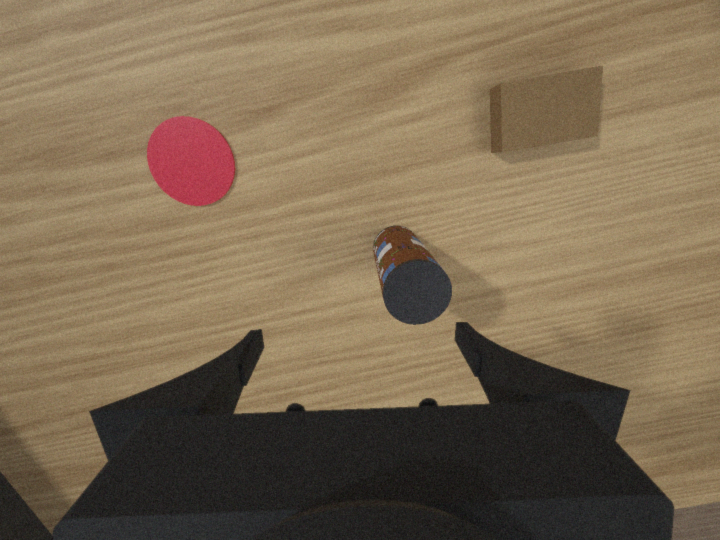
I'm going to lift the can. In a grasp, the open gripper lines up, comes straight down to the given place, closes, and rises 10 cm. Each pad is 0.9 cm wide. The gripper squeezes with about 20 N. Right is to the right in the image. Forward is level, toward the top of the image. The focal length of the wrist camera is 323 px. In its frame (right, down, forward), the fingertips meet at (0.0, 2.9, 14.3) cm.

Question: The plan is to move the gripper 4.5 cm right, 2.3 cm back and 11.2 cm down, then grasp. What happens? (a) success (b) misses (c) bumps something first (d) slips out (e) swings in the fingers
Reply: a
